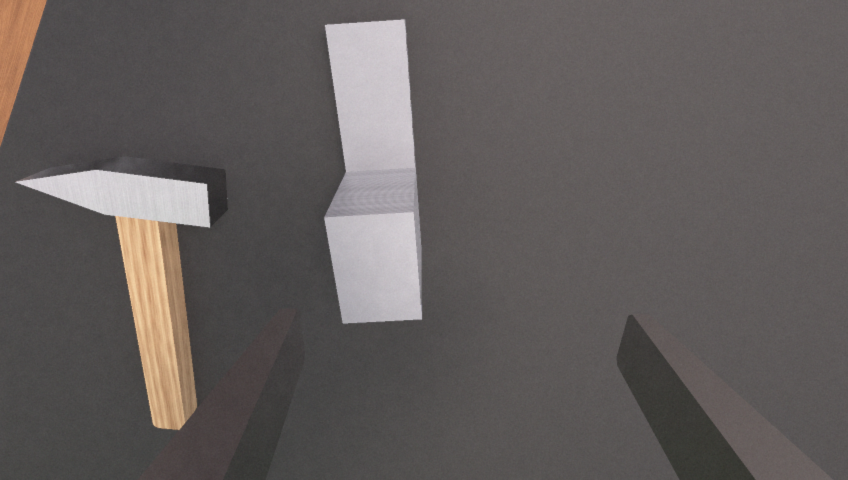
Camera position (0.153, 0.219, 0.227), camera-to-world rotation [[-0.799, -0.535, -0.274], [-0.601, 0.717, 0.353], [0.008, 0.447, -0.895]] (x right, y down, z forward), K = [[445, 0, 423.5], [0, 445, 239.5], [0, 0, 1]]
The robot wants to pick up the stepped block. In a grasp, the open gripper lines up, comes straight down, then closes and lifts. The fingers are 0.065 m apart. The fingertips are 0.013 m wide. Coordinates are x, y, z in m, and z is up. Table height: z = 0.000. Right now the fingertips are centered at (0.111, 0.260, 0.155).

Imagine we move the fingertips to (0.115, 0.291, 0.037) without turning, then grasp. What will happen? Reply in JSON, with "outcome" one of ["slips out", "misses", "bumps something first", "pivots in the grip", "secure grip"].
{"outcome": "secure grip"}

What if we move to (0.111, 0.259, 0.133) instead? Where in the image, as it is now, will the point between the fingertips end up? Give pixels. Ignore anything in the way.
(458, 275)

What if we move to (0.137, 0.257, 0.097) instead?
(387, 163)
